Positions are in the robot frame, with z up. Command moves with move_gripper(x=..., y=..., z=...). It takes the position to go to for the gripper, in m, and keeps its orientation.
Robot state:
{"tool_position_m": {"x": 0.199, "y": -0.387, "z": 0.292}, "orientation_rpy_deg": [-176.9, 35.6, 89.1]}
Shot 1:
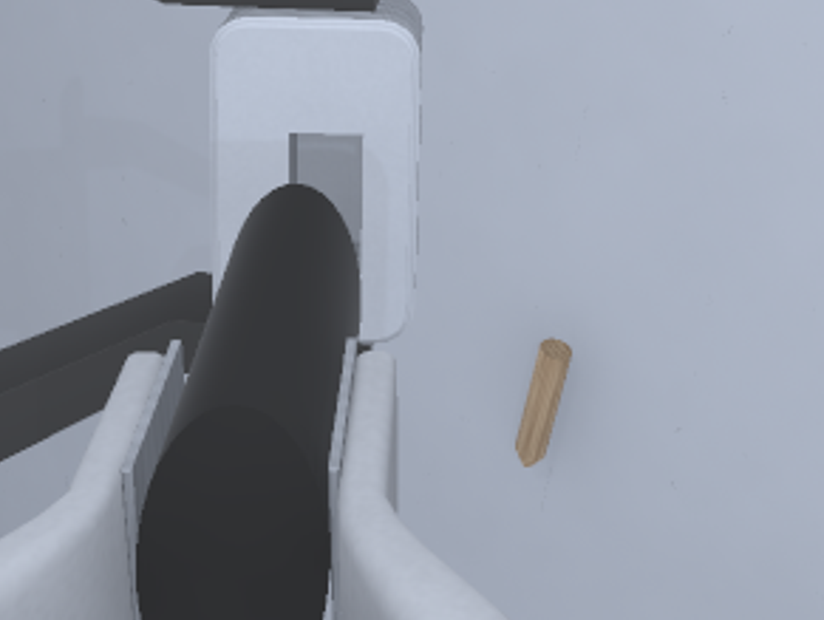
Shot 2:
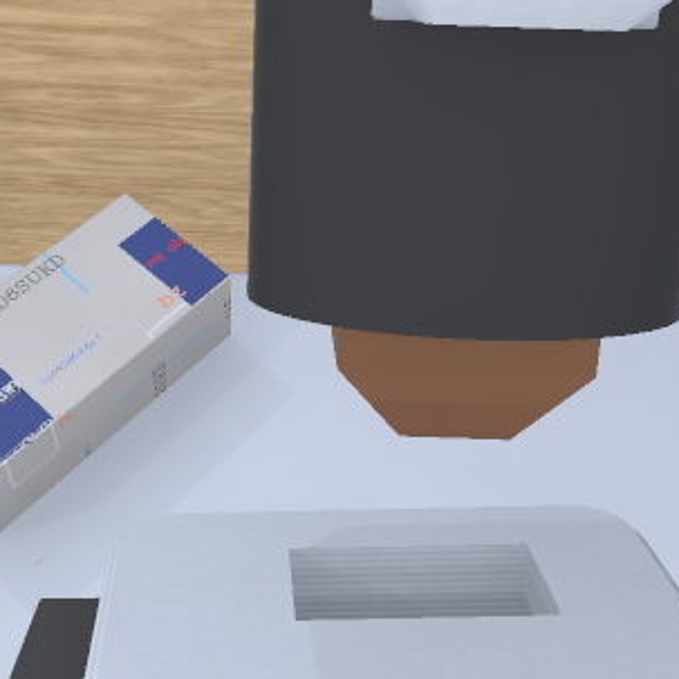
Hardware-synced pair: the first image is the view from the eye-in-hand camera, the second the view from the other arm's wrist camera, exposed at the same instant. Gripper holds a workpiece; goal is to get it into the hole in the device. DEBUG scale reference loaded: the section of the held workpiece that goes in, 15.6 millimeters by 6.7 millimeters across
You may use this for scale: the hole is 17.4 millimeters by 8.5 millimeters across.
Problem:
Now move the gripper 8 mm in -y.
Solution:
move_gripper(x=0.199, y=-0.395, z=0.292)
